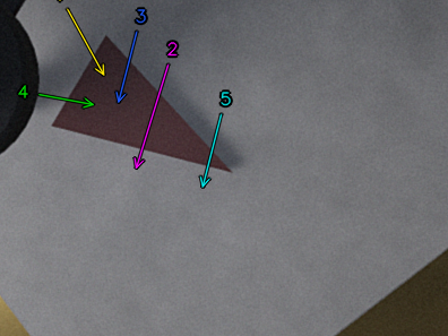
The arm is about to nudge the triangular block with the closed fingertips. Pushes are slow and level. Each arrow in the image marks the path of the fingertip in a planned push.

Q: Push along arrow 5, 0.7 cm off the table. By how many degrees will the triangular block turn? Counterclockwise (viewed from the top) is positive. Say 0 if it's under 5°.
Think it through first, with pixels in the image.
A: The push goes from (221, 114) to (202, 186).
In the image, it goes mostly down.
The center of mass is at (130, 111).
The push's line passes right of the center of mass.
Pushing down, right of the center of mass, turns it clockwise.
Answer: -24
